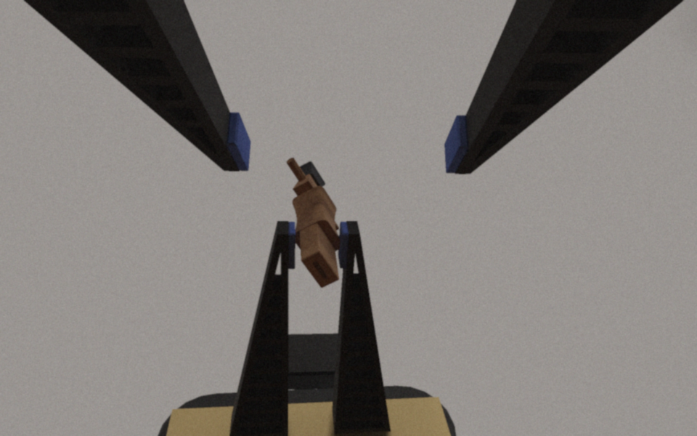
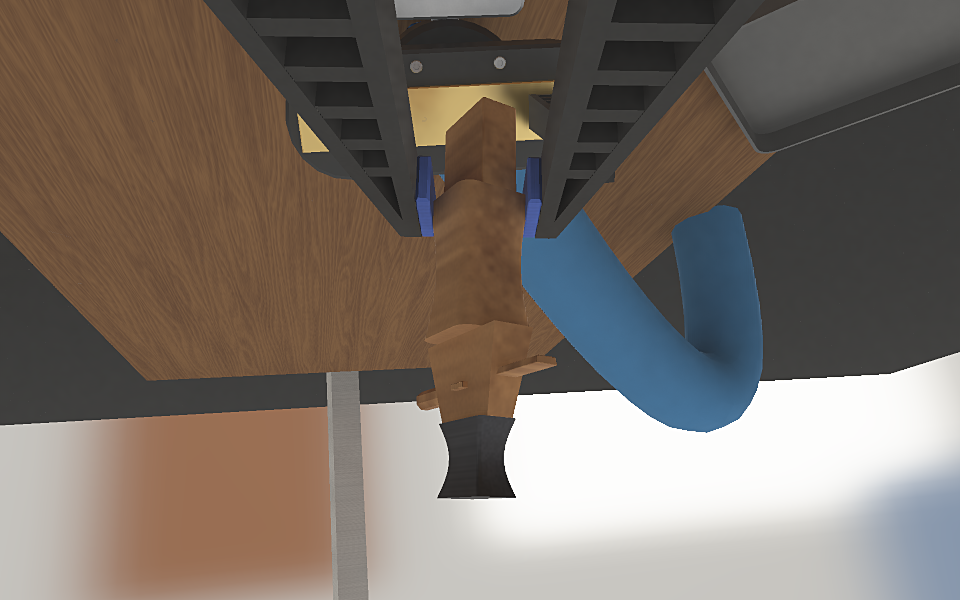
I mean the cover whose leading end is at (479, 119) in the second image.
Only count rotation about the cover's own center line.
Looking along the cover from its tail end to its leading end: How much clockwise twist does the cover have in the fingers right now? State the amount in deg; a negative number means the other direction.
31
